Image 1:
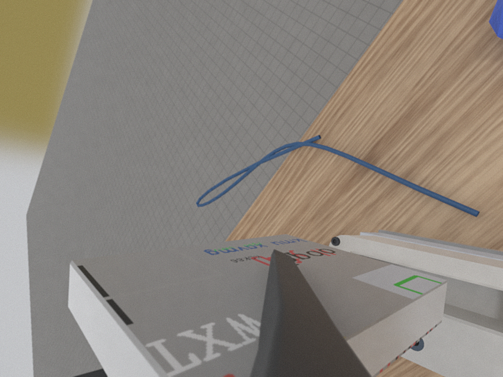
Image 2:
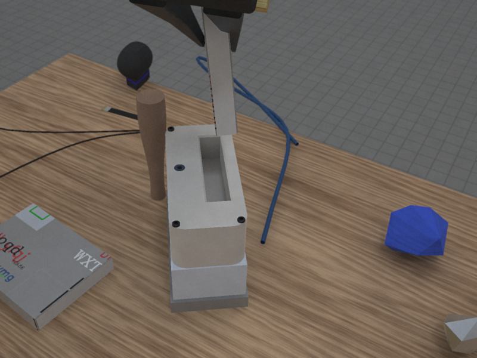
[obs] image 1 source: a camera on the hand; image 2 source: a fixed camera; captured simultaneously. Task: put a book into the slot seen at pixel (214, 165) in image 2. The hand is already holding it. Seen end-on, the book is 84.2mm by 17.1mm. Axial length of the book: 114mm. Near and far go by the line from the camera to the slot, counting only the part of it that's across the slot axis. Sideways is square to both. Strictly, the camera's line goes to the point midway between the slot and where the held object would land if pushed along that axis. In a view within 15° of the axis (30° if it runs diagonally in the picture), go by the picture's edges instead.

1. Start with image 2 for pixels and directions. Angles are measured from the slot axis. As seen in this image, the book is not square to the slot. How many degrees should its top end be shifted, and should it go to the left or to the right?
6 degrees, to the right
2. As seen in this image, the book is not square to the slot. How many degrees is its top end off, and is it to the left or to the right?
6 degrees, to the left
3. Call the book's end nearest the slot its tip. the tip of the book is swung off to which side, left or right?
right
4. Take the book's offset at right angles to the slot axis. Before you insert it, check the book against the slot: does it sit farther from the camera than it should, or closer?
Farther
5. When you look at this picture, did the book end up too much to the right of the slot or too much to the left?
right
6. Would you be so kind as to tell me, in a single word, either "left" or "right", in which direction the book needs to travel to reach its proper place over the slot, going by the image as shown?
left
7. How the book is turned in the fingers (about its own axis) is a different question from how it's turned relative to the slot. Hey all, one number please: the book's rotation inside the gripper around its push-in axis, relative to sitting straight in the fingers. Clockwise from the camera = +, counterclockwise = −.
-19°
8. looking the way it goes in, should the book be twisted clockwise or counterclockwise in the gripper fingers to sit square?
clockwise
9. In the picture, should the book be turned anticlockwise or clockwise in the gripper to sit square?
clockwise
